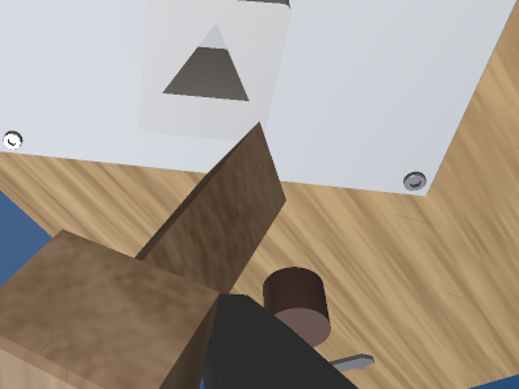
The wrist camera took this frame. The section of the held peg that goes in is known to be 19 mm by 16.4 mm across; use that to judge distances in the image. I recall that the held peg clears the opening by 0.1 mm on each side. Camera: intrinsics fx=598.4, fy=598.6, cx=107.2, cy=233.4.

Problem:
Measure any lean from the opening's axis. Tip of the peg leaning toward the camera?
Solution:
No
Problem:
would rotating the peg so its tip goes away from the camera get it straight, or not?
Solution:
no
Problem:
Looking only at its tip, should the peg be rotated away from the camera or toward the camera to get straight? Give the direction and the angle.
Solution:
Toward the camera, 6°
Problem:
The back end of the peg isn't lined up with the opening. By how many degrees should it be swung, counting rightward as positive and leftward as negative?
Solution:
+21°
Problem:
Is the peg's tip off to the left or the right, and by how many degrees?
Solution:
The right, 21°
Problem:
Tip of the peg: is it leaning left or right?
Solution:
Right.
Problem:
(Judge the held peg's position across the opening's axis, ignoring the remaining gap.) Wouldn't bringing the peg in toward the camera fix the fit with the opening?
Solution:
Yes
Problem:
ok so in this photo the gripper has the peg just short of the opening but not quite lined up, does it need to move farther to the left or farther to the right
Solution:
farther to the left
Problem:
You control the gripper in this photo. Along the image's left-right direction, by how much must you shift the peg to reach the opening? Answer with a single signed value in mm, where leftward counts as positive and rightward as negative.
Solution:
+8.6 mm
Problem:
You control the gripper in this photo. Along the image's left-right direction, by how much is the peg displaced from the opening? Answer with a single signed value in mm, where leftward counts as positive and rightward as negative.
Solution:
-8.6 mm
